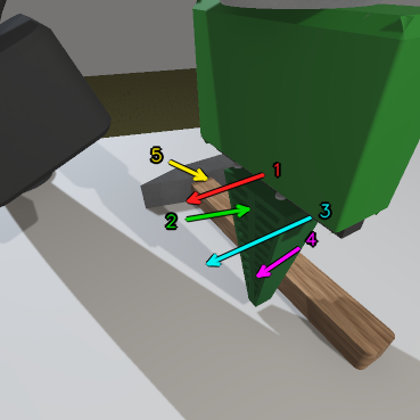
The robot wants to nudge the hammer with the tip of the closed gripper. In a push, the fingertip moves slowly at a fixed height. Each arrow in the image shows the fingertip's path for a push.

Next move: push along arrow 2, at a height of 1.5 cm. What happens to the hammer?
It slides, and turns counterclockwise by about 25° (seen from above).
